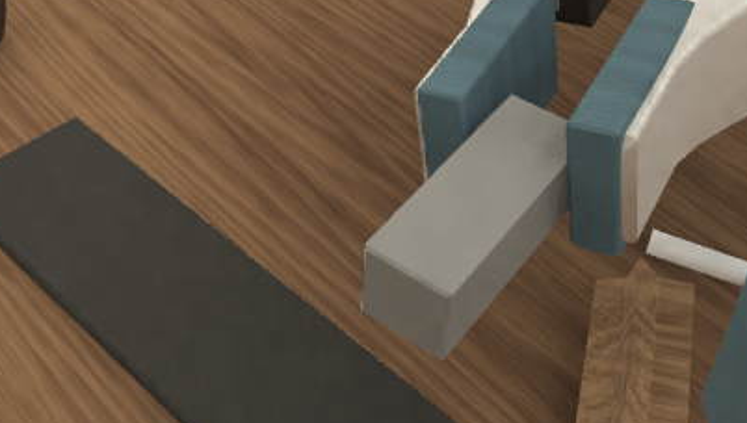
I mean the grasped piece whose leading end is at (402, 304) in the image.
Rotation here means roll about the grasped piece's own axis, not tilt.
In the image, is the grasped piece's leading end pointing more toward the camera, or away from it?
toward
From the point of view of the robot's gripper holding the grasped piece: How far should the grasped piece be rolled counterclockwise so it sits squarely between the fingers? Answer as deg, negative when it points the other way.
-11
